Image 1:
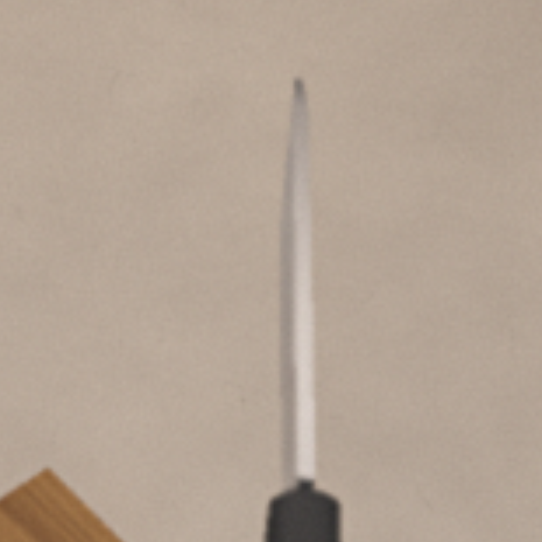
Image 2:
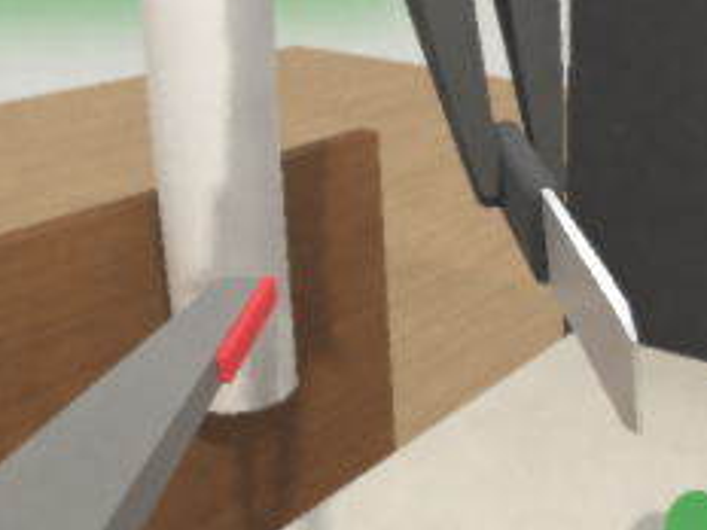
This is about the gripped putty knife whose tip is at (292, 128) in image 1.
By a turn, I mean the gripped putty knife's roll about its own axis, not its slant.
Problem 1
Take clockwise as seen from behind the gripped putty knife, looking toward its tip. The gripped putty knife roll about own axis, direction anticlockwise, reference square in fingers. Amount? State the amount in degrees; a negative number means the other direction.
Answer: -6.0

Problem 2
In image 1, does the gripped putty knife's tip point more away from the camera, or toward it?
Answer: away

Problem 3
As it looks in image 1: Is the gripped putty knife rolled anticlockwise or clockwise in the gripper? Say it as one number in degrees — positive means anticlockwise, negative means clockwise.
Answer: -6.0
